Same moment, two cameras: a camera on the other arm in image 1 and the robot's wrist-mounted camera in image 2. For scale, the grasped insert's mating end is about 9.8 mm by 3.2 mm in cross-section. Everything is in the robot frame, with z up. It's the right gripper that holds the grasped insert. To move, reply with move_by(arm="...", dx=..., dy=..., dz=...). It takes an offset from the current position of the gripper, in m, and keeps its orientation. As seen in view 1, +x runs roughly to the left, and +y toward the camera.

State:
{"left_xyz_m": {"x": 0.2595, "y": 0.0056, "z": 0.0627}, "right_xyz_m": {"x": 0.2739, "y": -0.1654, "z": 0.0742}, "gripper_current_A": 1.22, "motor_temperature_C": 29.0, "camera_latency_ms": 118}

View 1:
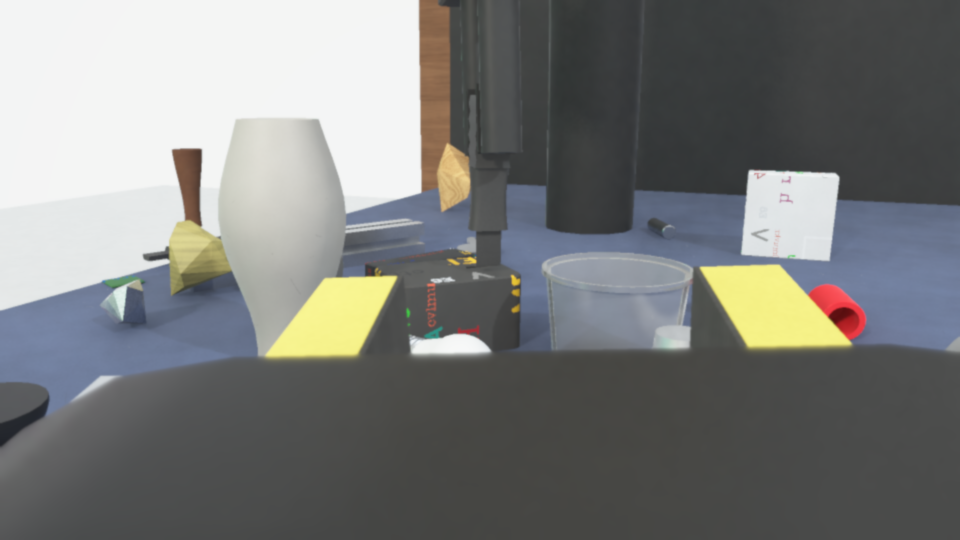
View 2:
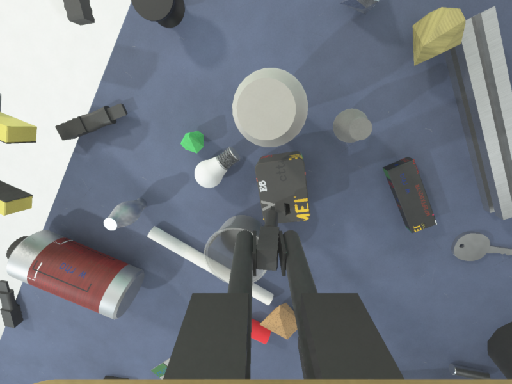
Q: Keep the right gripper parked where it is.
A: move_by(arm="right", dx=0.0000, dy=0.0000, dz=0.0000)
